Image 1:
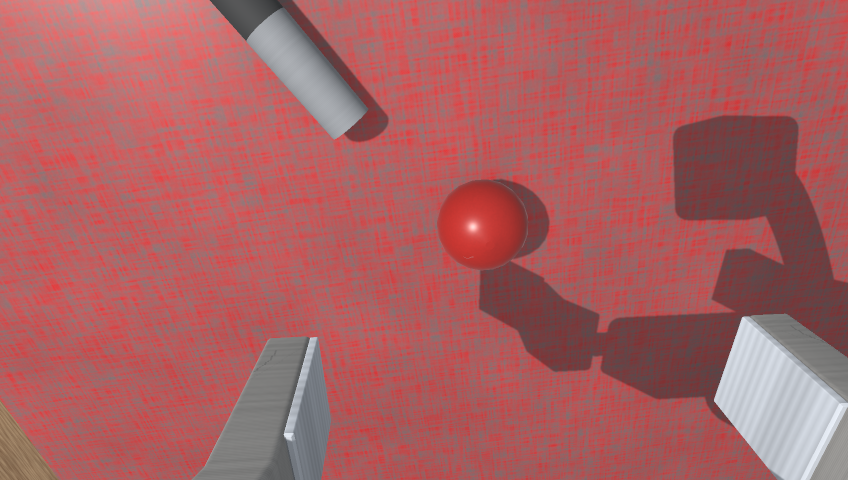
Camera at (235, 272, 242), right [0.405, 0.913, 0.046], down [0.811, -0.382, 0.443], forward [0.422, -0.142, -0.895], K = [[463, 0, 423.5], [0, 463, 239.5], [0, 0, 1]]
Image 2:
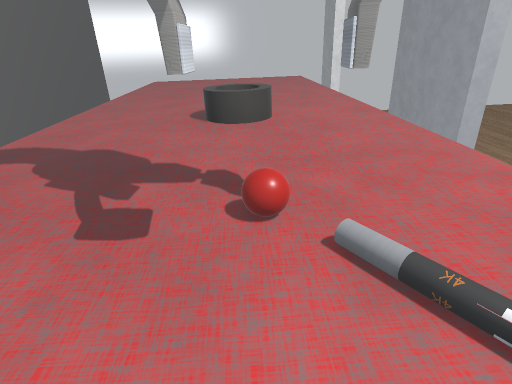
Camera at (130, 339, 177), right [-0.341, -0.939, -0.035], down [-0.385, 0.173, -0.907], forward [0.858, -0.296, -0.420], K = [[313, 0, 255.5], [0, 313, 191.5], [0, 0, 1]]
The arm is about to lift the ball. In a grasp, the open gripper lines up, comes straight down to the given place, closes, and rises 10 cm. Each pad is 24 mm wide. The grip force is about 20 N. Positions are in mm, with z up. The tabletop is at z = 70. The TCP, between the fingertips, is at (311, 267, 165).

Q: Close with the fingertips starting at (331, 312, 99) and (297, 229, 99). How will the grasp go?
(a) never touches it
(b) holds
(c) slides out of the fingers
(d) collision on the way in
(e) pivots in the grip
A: c
